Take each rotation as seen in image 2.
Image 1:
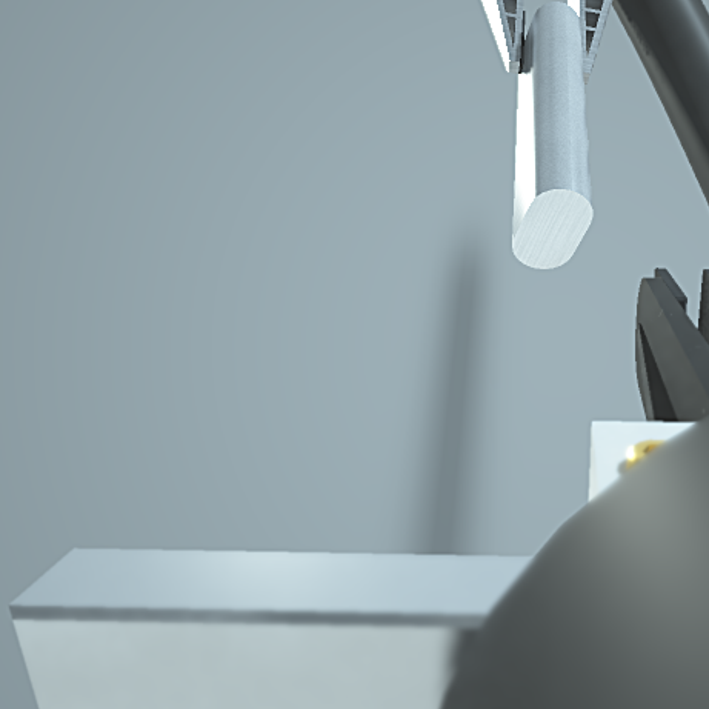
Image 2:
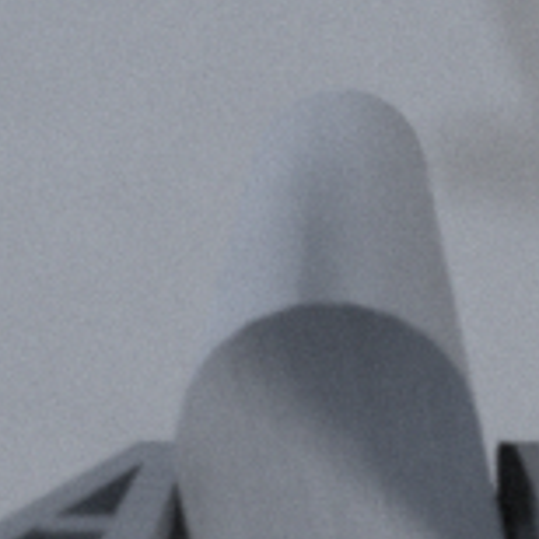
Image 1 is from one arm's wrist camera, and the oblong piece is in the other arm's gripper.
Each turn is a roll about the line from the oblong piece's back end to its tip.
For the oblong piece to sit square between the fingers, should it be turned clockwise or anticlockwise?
Clockwise
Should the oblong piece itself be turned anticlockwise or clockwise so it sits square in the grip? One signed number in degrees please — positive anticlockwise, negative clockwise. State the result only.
-11.4
